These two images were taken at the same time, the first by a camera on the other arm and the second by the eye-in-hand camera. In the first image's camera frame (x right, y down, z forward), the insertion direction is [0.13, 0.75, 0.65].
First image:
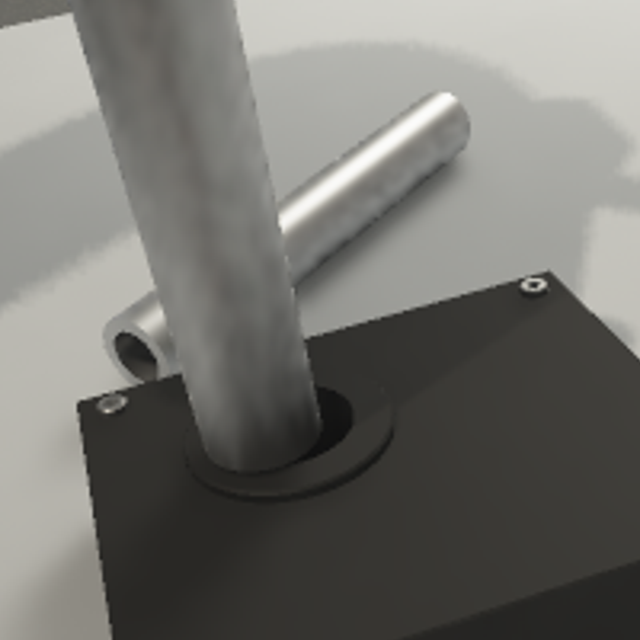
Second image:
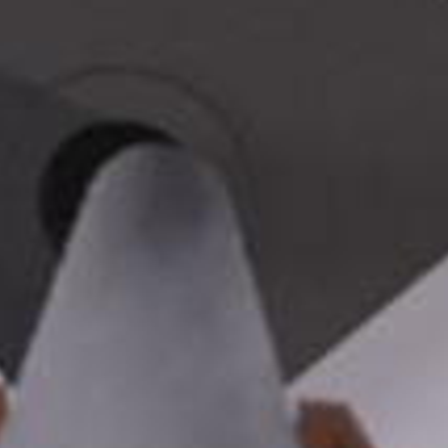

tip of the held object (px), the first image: [263, 434]
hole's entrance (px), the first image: [287, 423]
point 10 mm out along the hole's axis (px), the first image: [273, 364]
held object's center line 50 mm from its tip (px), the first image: [168, 63]
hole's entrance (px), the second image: [120, 202]
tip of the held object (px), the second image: [158, 216]
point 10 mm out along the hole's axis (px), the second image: [117, 215]
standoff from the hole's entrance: 1.1 mm
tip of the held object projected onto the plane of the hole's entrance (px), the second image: [158, 215]
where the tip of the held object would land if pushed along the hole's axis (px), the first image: [264, 440]
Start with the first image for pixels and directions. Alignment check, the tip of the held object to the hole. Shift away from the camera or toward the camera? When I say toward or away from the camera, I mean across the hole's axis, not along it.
away
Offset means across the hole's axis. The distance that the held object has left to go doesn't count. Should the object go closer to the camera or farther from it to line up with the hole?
Farther
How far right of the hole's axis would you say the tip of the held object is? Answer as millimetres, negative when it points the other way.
-3.7
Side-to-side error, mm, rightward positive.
-3.7 mm
